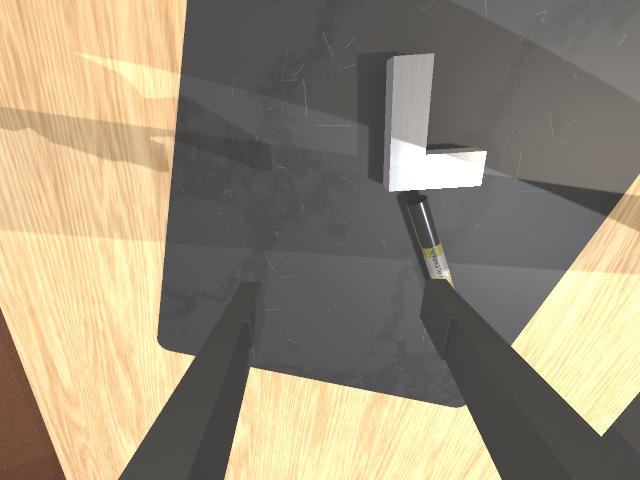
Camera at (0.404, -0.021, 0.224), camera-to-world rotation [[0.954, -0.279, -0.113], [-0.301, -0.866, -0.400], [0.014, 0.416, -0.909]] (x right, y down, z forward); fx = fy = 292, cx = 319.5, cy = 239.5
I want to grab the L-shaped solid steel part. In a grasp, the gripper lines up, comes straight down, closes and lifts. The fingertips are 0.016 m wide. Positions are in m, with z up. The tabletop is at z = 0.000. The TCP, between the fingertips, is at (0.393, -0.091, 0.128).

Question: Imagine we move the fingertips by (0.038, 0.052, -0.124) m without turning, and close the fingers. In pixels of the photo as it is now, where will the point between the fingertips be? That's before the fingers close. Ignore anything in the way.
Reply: (359, 121)

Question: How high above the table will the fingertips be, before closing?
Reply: 0.004 m

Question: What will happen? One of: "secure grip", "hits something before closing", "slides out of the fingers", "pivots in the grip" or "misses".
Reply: hits something before closing
